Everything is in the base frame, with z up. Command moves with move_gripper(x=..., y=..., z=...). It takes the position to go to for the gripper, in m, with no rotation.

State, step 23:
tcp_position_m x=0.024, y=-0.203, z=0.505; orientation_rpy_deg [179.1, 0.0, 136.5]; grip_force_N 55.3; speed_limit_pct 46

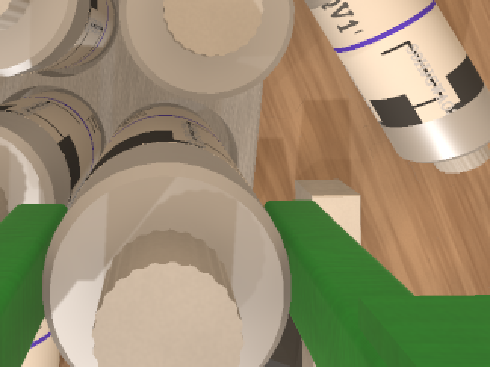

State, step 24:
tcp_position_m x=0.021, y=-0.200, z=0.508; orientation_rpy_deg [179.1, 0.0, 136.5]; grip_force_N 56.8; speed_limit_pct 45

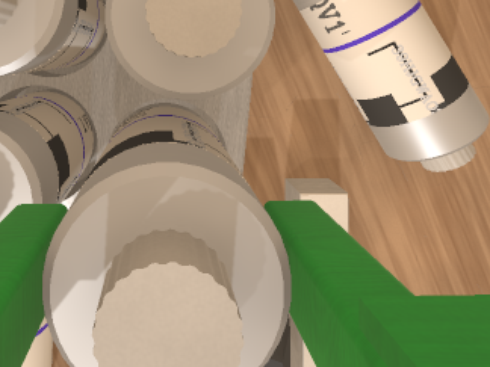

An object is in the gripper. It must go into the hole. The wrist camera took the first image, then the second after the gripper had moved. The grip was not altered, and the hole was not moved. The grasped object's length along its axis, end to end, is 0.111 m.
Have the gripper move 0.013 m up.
move_gripper(x=0.021, y=-0.200, z=0.521)
